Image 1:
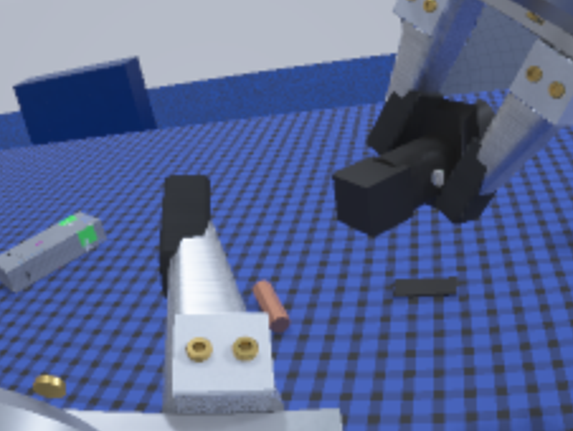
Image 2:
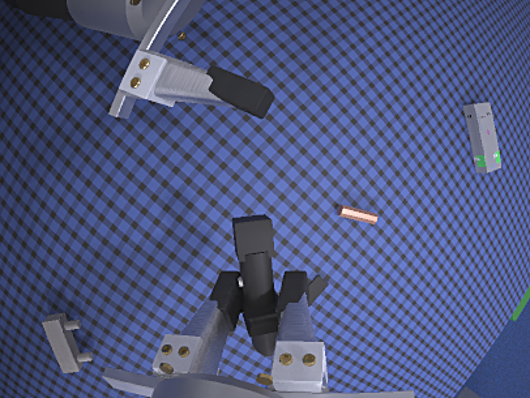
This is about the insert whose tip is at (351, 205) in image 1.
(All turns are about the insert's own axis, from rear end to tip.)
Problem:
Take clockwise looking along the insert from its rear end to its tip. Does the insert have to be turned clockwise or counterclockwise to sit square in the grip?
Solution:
Counterclockwise
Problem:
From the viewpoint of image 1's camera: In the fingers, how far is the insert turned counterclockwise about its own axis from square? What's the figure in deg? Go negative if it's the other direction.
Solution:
+26
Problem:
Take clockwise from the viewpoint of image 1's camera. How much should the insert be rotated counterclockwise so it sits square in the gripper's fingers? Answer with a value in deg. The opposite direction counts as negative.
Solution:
-26
